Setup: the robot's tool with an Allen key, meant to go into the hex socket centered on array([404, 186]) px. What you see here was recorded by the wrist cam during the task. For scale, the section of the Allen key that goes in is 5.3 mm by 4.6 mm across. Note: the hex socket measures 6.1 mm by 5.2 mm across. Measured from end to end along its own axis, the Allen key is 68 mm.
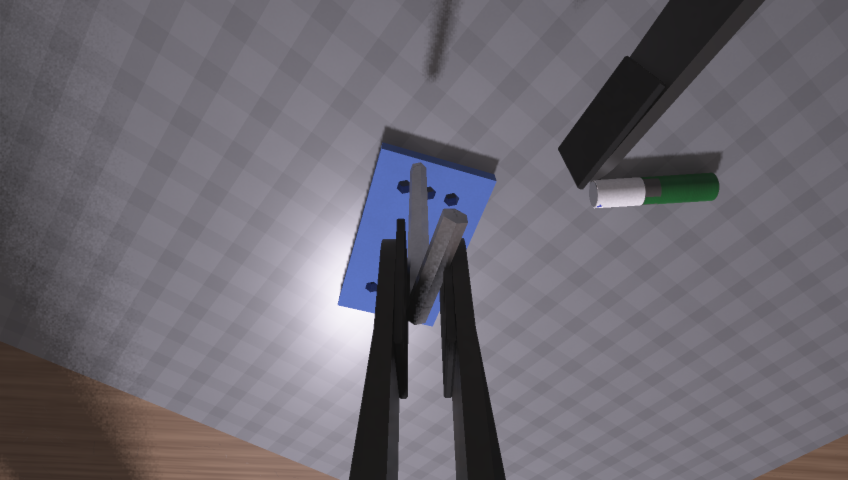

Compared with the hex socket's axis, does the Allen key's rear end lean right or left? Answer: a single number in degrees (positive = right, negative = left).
0
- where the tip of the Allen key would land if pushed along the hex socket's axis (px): [418, 145]
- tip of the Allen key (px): [418, 169]
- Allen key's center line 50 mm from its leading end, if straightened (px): [418, 263]
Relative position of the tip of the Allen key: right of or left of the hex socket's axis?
right
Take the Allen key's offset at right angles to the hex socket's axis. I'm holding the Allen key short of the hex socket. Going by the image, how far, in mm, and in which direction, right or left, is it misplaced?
4.5 mm, right
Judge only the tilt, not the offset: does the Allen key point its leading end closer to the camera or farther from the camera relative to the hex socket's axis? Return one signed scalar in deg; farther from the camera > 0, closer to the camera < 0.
0
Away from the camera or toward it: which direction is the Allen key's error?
Toward the camera.
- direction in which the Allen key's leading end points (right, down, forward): [-0.01, -0.56, 0.83]
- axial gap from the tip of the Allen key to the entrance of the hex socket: 18.6 mm
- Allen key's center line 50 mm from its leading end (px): [418, 263]
